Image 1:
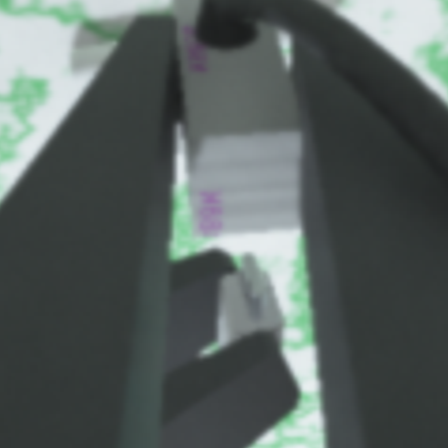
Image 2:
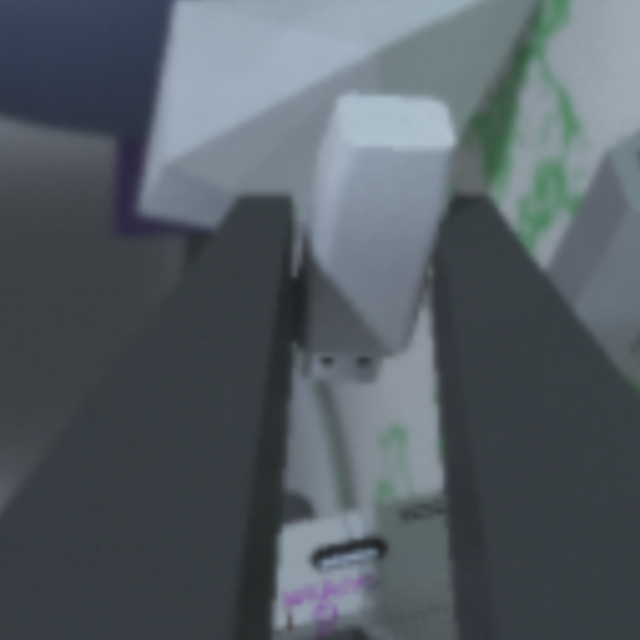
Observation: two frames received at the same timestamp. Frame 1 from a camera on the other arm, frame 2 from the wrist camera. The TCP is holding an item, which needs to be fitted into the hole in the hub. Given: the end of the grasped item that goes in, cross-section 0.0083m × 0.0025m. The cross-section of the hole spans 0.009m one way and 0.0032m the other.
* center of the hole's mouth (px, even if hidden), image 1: (227, 132)
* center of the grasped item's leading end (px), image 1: (254, 273)
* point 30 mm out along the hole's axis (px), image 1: (228, 290)
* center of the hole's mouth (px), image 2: (348, 553)
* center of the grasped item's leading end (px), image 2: (339, 373)
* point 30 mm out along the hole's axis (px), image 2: (344, 387)
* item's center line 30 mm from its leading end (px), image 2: (389, 147)
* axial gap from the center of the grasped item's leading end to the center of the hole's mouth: 27.4 mm
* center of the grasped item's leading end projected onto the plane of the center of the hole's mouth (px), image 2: (343, 523)
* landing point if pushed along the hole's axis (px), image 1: (255, 128)

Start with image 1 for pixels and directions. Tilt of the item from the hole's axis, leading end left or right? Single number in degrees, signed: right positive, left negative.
1.6

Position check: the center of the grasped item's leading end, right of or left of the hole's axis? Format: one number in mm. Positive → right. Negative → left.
3.9

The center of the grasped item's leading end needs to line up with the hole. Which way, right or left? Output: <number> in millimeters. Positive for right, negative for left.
-3.9

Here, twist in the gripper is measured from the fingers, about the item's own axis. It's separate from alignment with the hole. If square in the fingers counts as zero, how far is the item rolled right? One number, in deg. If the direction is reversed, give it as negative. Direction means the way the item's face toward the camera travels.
-6.3

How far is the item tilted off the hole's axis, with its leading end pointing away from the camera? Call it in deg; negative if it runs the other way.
-9.7

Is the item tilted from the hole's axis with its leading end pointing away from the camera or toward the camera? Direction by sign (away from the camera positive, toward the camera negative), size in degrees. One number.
-9.7

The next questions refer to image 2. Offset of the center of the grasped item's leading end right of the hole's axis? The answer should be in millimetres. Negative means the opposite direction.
-0.5
